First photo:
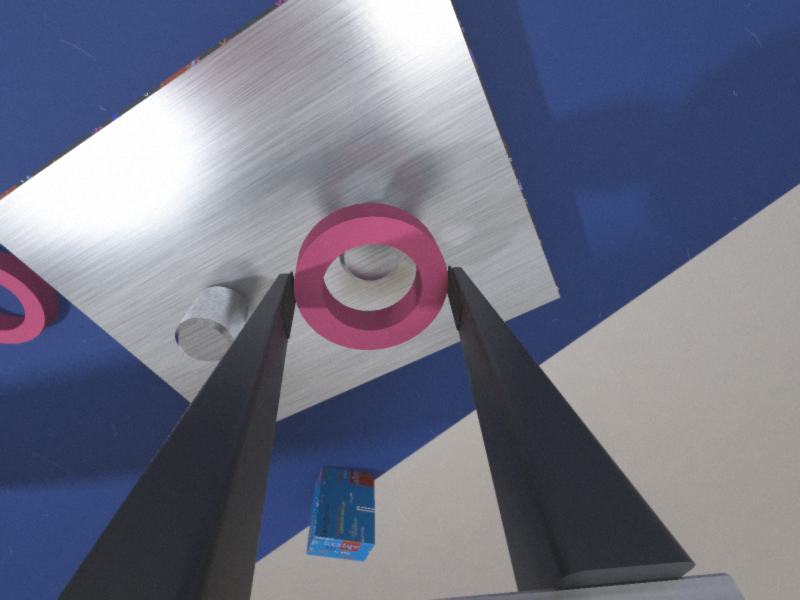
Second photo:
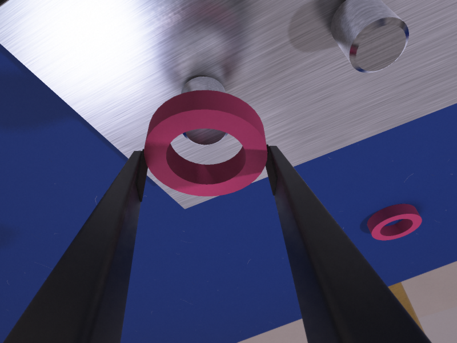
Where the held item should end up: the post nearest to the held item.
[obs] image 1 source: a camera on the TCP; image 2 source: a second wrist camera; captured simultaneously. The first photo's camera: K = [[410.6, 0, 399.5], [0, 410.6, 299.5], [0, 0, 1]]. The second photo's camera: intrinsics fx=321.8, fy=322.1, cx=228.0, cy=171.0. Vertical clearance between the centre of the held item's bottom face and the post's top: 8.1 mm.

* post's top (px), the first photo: [370, 258]
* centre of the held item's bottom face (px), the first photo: [370, 272]
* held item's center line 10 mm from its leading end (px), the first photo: [372, 286]
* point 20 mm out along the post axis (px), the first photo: [370, 285]
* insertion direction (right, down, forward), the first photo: [-0.06, -0.54, 0.84]
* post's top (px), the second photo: [206, 129]
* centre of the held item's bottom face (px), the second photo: [206, 138]
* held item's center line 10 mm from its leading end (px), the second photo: [206, 154]
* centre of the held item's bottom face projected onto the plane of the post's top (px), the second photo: [206, 127]
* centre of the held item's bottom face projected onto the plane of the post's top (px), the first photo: [370, 261]

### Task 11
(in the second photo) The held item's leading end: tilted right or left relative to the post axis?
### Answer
right

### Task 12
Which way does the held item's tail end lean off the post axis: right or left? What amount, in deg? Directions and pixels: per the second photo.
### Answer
left, 4 degrees

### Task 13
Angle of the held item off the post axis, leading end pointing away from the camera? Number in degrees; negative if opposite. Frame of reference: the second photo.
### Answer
0

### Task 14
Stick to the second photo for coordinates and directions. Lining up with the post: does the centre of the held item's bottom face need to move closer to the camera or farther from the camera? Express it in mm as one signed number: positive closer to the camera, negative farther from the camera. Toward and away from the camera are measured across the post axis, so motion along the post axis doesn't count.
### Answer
-1

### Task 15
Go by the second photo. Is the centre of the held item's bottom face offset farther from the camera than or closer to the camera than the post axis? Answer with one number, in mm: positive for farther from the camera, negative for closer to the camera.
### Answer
-1

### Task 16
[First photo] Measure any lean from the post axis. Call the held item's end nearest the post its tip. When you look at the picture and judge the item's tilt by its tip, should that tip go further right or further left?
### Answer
The tip should go further right.

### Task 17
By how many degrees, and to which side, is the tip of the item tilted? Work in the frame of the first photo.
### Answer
4° to the left
